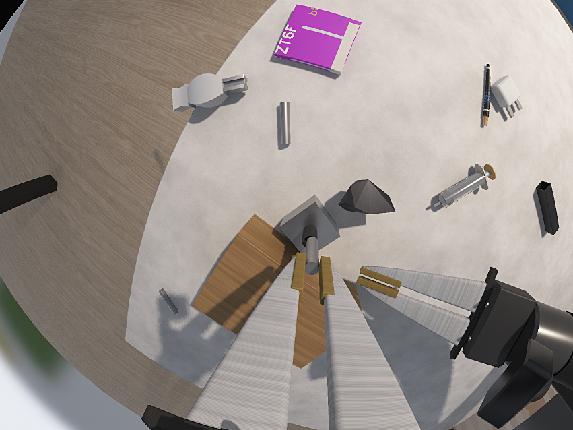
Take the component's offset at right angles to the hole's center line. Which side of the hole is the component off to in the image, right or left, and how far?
Right, 2 mm

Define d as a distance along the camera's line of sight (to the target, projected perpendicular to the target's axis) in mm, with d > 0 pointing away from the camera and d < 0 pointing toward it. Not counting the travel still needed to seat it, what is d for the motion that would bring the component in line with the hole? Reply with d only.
4
